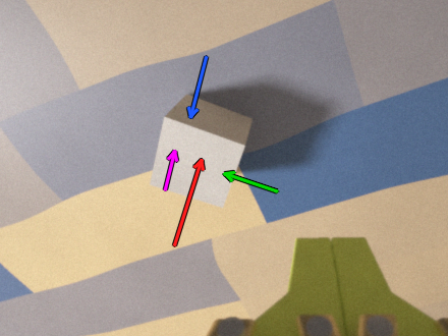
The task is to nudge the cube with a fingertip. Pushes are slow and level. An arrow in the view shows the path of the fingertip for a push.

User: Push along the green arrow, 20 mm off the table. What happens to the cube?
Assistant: It slides, and turns clockwise by about 15° (seen from above).

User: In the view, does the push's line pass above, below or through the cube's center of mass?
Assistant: Below it

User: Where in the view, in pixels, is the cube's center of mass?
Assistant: (204, 149)

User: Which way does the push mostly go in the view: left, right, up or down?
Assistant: left

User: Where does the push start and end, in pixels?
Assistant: From (276, 191) to (225, 173)
